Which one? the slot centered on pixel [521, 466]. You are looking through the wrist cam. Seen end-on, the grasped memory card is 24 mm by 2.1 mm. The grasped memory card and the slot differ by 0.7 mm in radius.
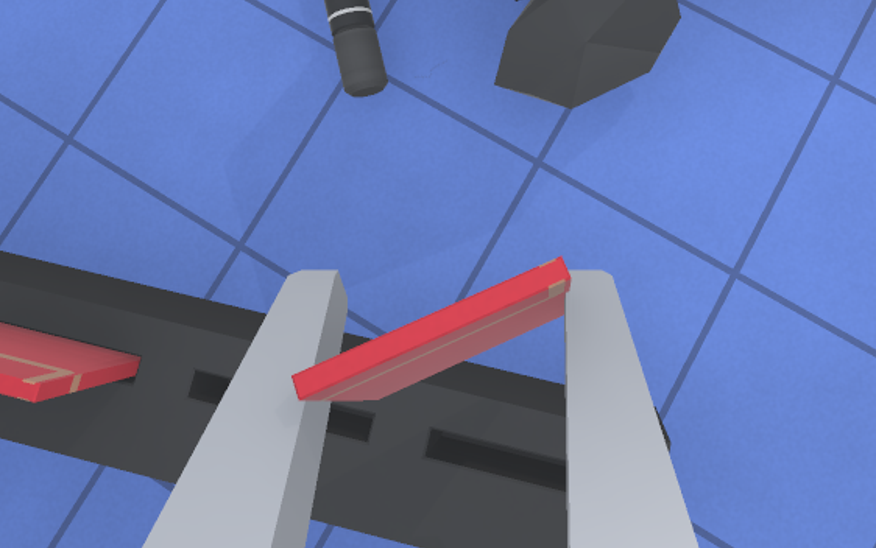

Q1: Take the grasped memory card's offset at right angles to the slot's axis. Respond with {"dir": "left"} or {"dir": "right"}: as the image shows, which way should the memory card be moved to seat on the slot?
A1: {"dir": "right"}
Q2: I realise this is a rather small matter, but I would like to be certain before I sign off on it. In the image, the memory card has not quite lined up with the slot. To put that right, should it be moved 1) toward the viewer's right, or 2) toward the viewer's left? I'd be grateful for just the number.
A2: 1
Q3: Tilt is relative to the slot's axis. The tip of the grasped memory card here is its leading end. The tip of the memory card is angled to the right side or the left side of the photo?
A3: It is angled to the left side.
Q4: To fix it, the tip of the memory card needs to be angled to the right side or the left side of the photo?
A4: It needs to be angled to the right side.
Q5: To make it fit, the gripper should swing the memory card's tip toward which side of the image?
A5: Right
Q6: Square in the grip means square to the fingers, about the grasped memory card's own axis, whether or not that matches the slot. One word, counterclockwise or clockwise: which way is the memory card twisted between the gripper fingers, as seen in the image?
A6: counterclockwise
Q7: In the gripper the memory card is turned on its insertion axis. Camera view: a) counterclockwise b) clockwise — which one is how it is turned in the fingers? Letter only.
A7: a
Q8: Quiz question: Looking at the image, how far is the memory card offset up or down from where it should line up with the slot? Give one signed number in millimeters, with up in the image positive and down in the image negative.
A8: +16.1 mm
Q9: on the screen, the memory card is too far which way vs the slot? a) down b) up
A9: b
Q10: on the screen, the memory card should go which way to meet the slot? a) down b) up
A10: a
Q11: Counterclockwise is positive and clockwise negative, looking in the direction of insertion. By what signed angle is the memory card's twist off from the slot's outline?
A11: +36.3°
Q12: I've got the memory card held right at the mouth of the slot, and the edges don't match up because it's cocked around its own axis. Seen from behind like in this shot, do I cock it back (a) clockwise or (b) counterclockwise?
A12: a
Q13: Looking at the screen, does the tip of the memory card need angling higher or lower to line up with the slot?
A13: Higher
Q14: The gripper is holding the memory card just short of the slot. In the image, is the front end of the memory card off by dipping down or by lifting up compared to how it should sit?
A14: down
